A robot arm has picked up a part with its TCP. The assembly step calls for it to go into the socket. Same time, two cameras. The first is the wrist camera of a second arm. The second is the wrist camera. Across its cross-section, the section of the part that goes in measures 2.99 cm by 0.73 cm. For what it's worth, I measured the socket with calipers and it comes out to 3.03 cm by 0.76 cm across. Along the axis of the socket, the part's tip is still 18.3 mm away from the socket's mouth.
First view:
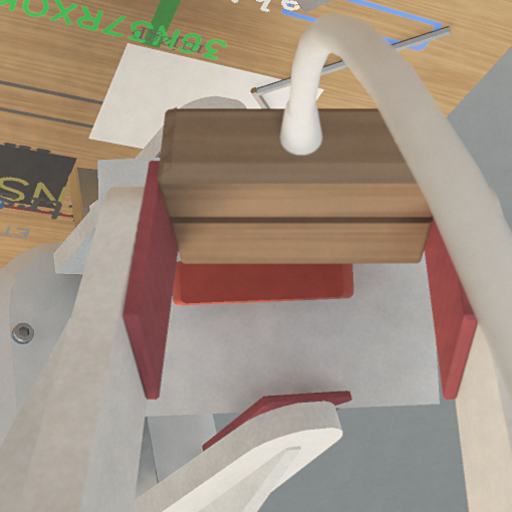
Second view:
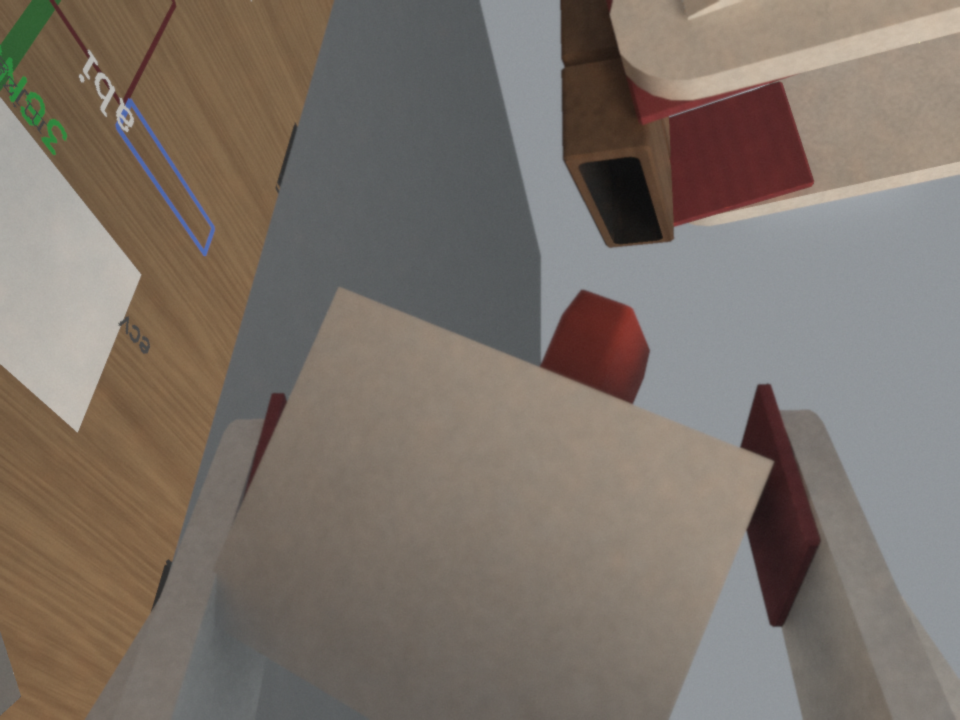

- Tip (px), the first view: (261, 280)
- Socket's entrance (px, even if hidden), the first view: (301, 230)
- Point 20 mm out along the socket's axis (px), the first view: (301, 286)
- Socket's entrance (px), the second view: (624, 206)
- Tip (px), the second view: (619, 323)
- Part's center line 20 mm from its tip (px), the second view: (557, 469)
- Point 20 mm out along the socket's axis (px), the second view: (629, 346)
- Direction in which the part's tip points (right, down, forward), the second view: [0.40, -0.92, 0.06]
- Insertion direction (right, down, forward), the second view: [0.01, -0.98, 0.21]
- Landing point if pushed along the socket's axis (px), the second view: (615, 188)
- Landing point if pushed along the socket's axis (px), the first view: (256, 228)
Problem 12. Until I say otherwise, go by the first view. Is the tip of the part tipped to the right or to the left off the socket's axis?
Left
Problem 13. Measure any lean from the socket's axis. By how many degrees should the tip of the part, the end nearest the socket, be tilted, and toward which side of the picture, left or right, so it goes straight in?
2° to the right
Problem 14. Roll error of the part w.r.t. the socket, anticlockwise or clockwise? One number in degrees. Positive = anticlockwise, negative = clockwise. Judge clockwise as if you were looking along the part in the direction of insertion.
-2
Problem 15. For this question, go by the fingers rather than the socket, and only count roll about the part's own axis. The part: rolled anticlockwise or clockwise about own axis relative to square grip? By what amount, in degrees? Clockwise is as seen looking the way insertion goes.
14° anticlockwise
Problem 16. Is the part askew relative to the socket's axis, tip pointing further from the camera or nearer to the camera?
Nearer
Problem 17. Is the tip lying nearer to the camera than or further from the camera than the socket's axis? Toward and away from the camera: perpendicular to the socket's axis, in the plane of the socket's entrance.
Further
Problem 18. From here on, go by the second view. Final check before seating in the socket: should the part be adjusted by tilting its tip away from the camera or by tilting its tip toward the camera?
It should be adjusted by tilting its tip 4° away from the camera.
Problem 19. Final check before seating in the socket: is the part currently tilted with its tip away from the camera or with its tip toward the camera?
It is tilted with its tip 4° toward the camera.
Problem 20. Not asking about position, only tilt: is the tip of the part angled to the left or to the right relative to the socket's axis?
Right
